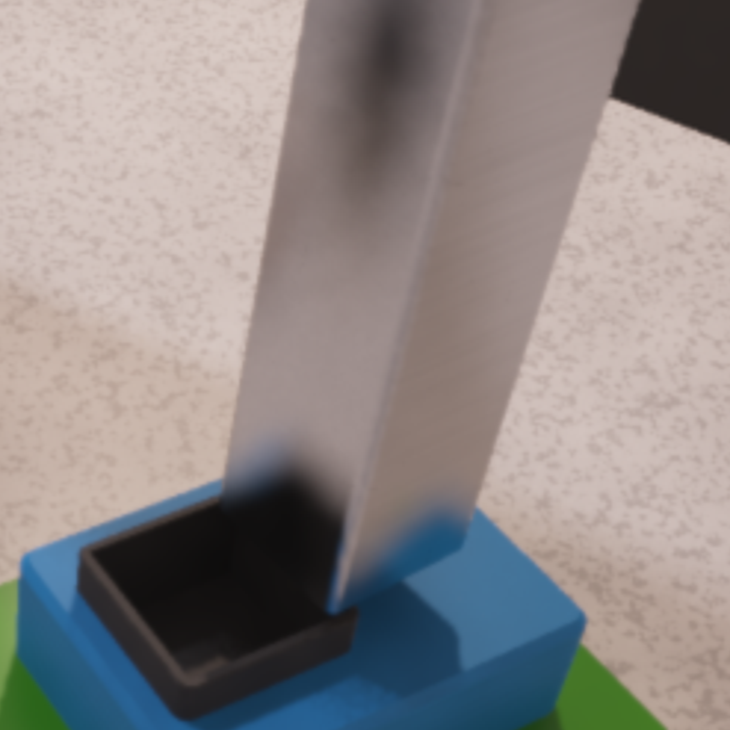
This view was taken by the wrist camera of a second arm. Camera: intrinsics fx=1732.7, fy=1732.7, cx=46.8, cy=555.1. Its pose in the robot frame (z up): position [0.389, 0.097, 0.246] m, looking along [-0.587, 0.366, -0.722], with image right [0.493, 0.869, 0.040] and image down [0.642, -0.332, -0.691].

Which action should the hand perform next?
Twist the held bar 5 degrees clockwise, as seen from its top. Move the held bar 0.018 m left and 0.016 m to the near side. Then slide it straight in.
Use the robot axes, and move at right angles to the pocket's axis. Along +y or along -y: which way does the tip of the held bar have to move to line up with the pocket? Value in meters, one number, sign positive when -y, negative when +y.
0.024
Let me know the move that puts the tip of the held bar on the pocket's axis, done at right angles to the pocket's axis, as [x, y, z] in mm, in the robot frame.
[-0.2, -23.8, 0.0]
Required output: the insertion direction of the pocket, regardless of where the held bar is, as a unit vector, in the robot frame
[0.00, 0.00, -1.00]
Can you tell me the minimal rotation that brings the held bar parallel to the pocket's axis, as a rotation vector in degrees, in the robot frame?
[1, 0, 0]
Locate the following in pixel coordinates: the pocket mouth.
(217, 581)
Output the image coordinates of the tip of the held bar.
(340, 523)
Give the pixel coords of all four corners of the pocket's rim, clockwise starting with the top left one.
(88, 551), (243, 492), (350, 611), (189, 679)
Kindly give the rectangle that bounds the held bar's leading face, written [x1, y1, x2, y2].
[212, 439, 469, 617]
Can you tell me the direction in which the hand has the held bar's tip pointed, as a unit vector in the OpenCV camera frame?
[-0.05, 0.69, 0.72]
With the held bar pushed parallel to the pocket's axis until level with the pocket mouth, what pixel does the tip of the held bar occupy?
(337, 533)
